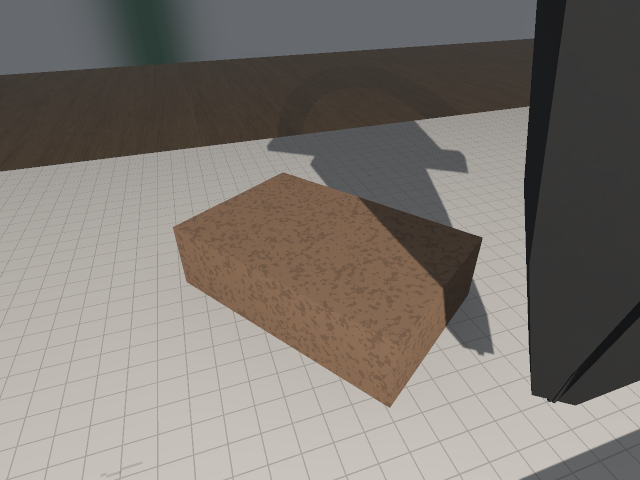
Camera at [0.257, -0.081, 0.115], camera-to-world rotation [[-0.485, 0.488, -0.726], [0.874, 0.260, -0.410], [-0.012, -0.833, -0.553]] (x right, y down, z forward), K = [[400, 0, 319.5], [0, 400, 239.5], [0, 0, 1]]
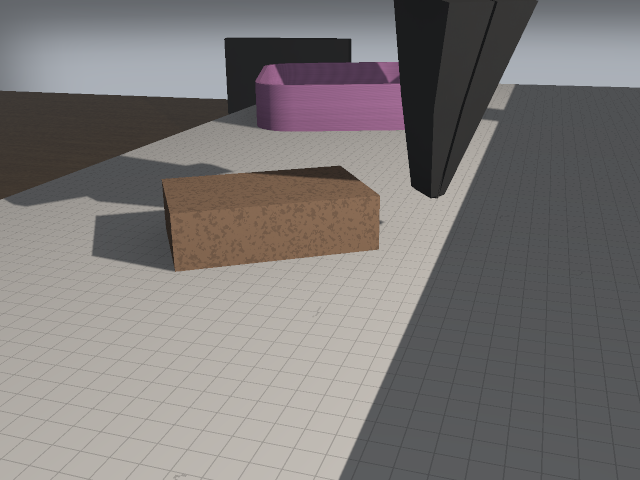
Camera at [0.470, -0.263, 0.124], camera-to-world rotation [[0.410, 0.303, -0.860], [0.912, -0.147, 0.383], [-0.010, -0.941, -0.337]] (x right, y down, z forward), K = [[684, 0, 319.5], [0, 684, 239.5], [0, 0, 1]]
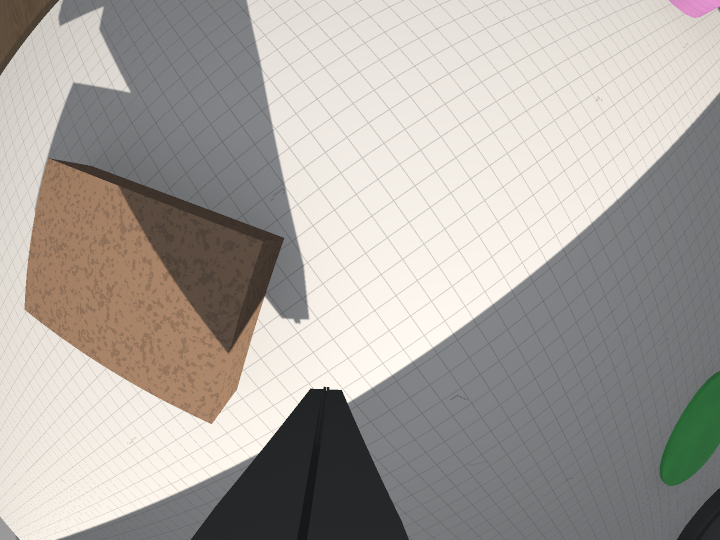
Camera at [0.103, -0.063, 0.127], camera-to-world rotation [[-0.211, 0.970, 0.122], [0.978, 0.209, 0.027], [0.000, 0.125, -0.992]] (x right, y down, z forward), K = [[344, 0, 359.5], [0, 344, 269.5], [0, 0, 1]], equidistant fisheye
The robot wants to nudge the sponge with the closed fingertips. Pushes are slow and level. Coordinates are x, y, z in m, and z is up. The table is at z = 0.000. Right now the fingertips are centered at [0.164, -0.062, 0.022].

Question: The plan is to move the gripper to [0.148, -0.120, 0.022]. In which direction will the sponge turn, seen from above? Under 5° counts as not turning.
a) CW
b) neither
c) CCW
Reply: b

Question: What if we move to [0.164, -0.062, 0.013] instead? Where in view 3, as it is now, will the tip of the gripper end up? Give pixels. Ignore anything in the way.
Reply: [328, 392]

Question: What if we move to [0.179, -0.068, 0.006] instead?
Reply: [307, 413]
